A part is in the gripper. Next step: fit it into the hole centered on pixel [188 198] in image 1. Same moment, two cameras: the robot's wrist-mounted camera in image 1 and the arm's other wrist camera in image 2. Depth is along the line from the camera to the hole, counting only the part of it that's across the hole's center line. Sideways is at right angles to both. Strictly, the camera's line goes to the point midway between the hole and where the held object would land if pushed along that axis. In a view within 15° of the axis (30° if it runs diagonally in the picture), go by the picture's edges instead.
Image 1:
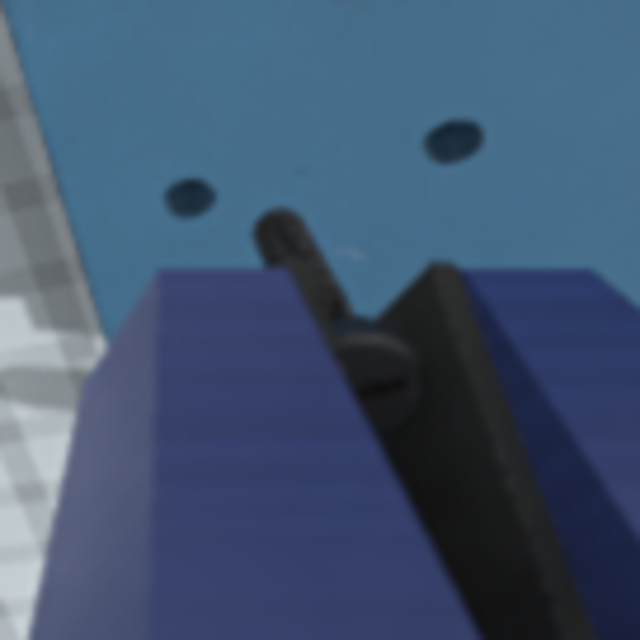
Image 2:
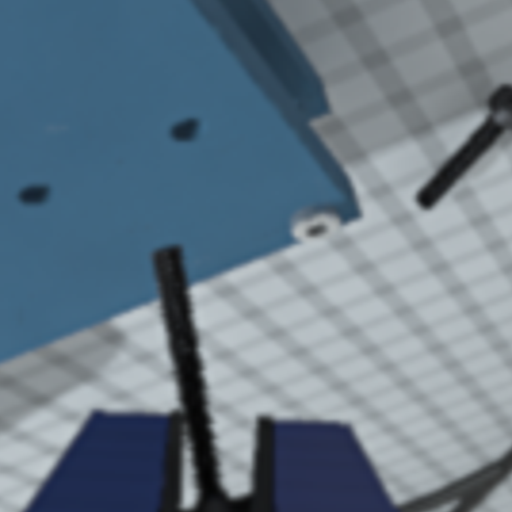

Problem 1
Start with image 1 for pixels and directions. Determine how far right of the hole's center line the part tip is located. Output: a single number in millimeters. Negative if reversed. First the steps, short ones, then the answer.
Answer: Tip at (278, 229), hole at (188, 198)
Gap along the axis ≈ 11.4 mm
Pushed straight in, it lands at (262, 148)
Its miss has a component of 80.4 px right
Scale that way ≈ 12.67 px/mm
Offset = 80.4 / 12.67 = 6.3 mm
Answer: +6.3
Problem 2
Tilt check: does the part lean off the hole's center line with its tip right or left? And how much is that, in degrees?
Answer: 5° left
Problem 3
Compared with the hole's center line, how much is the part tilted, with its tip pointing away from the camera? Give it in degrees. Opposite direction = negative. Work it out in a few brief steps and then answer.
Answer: If it were straight, the part would be seen about 39° from end-on
It's seen about 22° from end-on
Its rear end leans 39 - 22 = 17° towards the camera, so its tip points away from the camera
Answer: +17
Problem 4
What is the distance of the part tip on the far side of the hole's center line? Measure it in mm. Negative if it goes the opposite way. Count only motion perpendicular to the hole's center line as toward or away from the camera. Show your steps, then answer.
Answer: Image 1: tip at (278, 229), hole at (188, 198)
Image 2: tip at (166, 249), hole at (188, 130)
Let g be the gap along the axis, d the offset away from image 1's camera, and s the offset to the right in image 1
s ≈ 6.3 mm
In image 1 it looks 3.5 mm out along the axis: 0.6 g + 0.8 d - 0.03 s = 3.5
In image 2 it looks 12.6 mm out along the axis: 0.82 g - 0.55 d + 0.17 s = 12.6
Solving: g = 11.4 mm, d = -3.9 mm
Answer: -3.9
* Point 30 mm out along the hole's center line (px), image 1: (218, 440)
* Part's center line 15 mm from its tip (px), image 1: (314, 302)
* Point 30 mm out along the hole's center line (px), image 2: (234, 377)
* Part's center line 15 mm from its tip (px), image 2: (191, 387)
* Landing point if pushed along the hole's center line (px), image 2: (153, 165)
